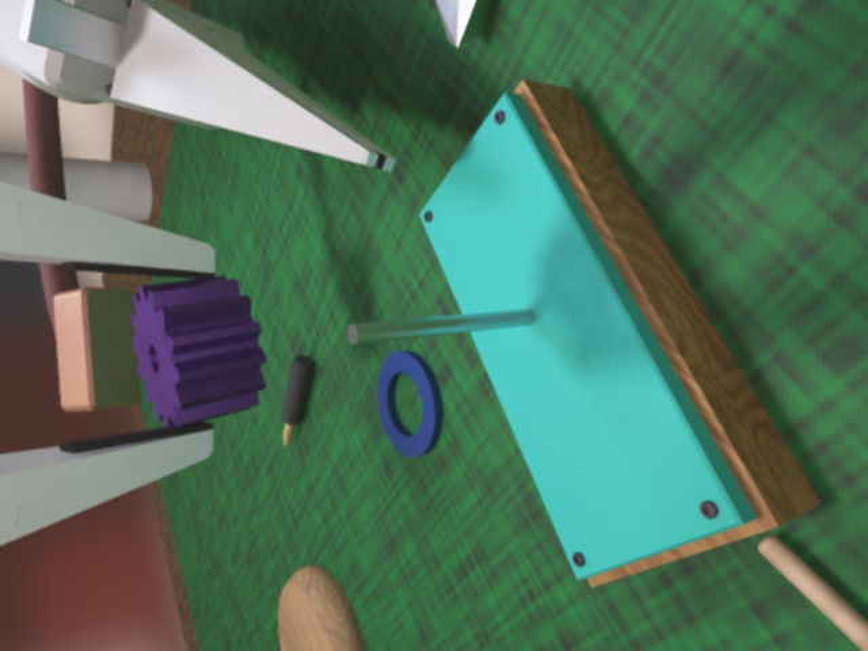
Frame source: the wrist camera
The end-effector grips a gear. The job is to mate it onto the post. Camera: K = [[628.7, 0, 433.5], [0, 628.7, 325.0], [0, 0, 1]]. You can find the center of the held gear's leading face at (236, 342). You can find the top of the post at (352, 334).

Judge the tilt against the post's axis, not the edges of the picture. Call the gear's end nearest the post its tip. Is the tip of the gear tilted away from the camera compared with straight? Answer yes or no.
yes
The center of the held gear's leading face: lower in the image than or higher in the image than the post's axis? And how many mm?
higher, 1 mm
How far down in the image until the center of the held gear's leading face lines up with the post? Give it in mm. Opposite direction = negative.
1
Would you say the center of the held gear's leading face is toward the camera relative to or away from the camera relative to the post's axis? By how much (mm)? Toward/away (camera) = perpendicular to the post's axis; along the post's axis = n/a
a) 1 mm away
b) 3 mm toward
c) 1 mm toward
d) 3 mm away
b
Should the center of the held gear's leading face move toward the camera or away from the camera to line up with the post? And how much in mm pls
away, 3 mm
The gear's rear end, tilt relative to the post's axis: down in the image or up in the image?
down
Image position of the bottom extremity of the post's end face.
(353, 344)
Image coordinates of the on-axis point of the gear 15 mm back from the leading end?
(165, 356)
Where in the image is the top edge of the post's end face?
(351, 324)
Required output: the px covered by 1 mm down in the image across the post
4.0
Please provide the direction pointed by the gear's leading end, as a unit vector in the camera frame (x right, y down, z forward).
[0.76, -0.17, 0.62]
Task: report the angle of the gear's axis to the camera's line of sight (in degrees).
69 degrees
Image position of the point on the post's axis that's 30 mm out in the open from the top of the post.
(232, 346)
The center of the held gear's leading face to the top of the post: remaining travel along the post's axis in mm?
30 mm
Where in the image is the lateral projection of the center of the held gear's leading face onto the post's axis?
(232, 345)
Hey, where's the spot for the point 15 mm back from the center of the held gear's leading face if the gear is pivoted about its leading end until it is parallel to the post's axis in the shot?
(162, 349)
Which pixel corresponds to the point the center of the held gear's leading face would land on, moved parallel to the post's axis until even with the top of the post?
(357, 331)
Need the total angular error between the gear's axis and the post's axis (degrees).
6 degrees
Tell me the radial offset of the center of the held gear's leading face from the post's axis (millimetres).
3 mm
